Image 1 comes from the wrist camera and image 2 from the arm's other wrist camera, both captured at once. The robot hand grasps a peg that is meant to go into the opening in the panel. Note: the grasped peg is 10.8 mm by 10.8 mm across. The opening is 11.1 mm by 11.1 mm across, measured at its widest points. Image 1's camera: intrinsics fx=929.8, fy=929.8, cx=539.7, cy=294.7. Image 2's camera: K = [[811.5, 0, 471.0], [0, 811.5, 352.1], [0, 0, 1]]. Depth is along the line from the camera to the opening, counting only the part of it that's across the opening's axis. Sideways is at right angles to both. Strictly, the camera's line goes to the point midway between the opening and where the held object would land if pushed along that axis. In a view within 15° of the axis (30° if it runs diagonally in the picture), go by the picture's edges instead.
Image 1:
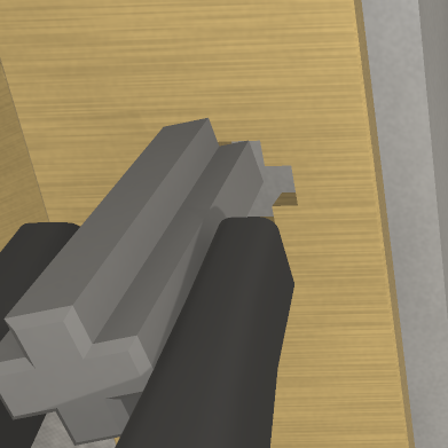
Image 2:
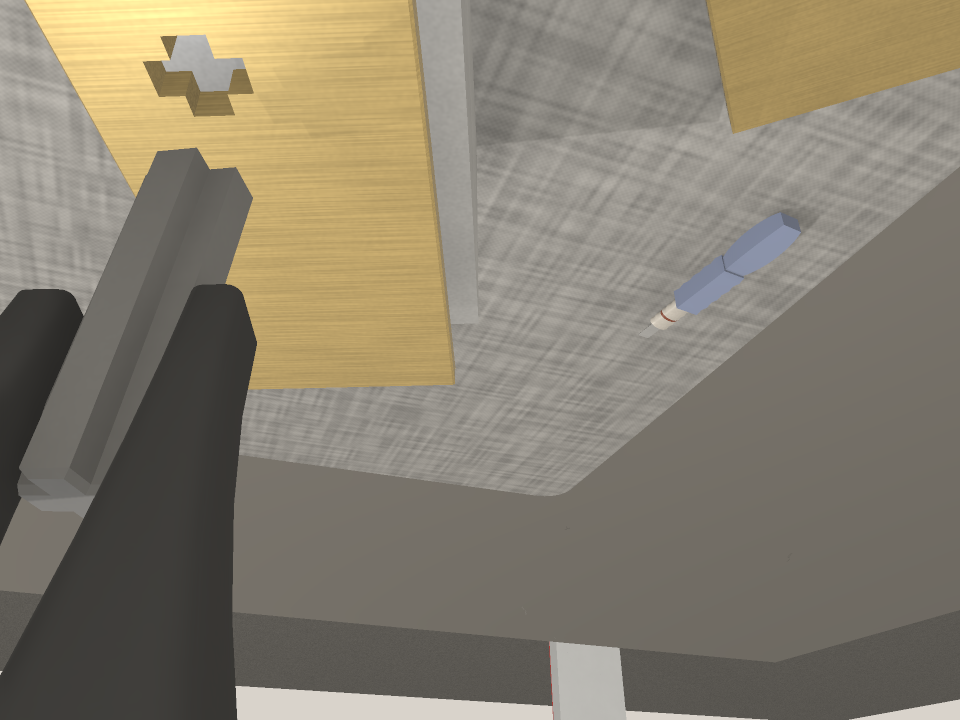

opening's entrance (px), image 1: (247, 187)
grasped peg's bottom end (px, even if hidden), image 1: (206, 169)
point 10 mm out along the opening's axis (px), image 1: (219, 220)
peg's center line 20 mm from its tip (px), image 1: (150, 257)
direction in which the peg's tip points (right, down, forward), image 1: [-0.07, -0.49, 0.87]
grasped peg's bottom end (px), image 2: (201, 182)
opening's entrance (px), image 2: (199, 77)
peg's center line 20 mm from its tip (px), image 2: (146, 326)
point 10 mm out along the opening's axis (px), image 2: (183, 141)
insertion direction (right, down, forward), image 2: [0.00, -0.85, 0.53]
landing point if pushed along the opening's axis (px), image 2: (216, 118)
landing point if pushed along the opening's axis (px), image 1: (237, 138)

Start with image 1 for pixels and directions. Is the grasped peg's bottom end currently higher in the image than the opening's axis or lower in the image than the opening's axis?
higher

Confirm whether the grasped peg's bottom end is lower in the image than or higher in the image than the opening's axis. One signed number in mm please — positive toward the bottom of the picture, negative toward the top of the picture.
-5.9

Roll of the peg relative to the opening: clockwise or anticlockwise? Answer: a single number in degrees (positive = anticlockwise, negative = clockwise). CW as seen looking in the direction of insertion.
8

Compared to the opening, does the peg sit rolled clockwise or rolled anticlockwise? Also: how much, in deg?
anticlockwise, 8°

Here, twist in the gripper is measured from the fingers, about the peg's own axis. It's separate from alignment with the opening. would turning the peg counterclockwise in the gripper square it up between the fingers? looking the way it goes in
no

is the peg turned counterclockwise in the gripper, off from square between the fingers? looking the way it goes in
yes

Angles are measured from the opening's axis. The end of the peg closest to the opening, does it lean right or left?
It leans left.

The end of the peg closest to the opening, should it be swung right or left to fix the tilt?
It should be swung right.

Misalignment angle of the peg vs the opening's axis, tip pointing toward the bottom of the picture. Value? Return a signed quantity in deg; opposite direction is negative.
-2

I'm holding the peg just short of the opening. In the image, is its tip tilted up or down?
Up

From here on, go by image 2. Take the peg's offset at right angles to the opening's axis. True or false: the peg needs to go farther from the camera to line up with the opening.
False
